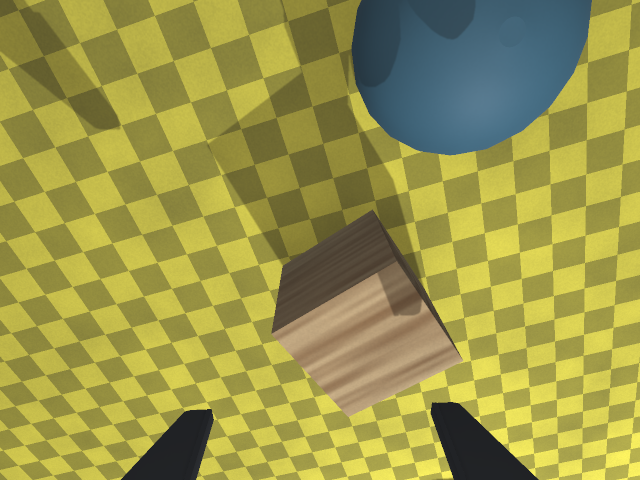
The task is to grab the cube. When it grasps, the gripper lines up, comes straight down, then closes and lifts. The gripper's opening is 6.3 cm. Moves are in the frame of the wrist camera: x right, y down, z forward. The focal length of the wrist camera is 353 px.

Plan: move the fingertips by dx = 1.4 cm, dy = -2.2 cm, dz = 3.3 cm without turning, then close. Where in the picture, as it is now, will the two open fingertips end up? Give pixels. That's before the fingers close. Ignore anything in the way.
[277, 313] and [441, 309]

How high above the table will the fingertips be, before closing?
2.5 cm

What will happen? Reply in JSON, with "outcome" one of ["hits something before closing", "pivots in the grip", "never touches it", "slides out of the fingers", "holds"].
{"outcome": "holds"}
